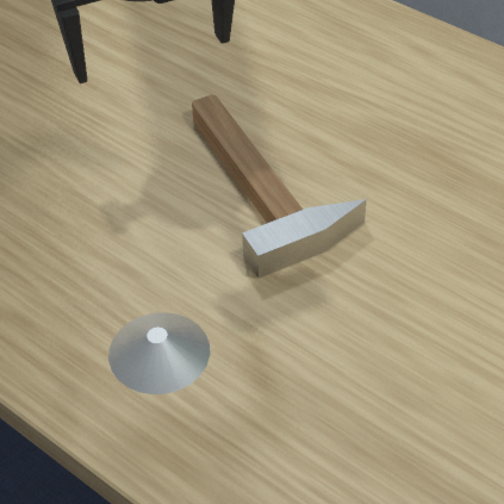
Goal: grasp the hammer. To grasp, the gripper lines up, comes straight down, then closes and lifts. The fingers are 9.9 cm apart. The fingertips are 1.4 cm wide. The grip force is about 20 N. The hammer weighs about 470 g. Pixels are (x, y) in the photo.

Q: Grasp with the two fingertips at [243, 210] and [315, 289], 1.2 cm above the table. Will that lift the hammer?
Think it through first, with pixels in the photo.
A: Way in: clear.
The fingers overlap it by 1.4 cm from their tips.
Width at the pads: 2.6 cm
Once gripped, the pads press on it head-on.
Weight: about 470 g
Center of mass: [292, 229], 2.1 cm horizontally from the middle of where it's gripped
The pads can hold that.
Answer: Yes.
